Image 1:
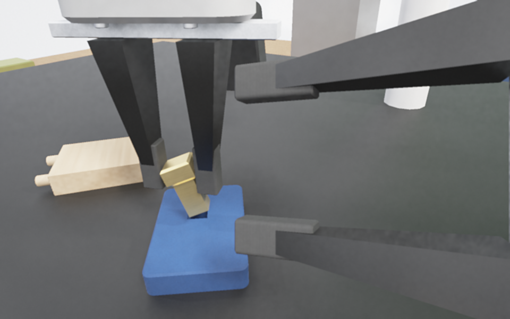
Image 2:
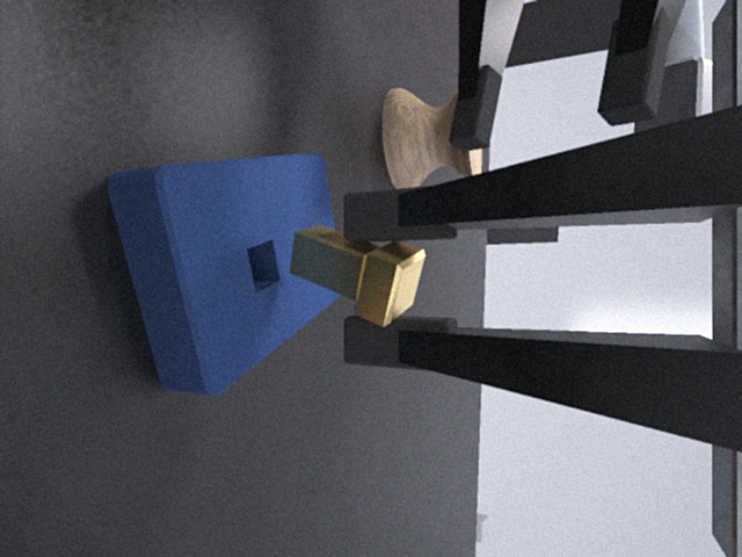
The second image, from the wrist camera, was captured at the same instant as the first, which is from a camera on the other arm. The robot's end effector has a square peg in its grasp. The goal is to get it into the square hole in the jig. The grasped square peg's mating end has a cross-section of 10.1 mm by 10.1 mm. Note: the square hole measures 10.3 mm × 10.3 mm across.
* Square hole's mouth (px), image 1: (197, 212)
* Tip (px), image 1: (200, 208)
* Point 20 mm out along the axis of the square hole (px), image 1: (193, 180)
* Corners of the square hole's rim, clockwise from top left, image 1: (188, 207), (208, 205), (207, 218), (187, 219)
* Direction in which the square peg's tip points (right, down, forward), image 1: [0.35, 0.86, 0.37]
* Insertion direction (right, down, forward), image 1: [0.01, 0.87, 0.49]
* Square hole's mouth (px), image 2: (264, 265)
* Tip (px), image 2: (304, 248)
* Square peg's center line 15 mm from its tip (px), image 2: (358, 269)
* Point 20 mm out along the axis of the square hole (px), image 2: (342, 263)
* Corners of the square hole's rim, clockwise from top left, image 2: (246, 249), (272, 239), (280, 280), (255, 293)
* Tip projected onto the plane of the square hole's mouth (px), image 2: (277, 249)
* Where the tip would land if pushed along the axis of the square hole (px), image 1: (201, 220)
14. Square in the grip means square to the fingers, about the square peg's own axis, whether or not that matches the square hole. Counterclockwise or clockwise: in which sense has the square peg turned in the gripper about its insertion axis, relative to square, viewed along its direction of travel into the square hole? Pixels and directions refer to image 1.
Counterclockwise
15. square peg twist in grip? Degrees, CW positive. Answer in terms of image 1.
-17°
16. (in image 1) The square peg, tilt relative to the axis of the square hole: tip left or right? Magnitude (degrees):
18° right
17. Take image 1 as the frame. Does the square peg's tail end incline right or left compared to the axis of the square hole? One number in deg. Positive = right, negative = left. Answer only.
-18
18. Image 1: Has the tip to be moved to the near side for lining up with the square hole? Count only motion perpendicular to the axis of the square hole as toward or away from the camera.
No
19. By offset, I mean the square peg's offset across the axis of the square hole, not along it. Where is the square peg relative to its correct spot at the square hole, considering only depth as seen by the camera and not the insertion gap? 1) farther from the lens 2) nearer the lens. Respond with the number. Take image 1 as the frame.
2
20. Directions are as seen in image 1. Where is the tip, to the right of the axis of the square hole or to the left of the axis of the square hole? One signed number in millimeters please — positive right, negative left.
1.3
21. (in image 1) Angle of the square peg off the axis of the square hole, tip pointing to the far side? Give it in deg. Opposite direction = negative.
-10
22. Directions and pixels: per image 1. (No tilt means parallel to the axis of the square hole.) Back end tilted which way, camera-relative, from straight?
Away from the camera.
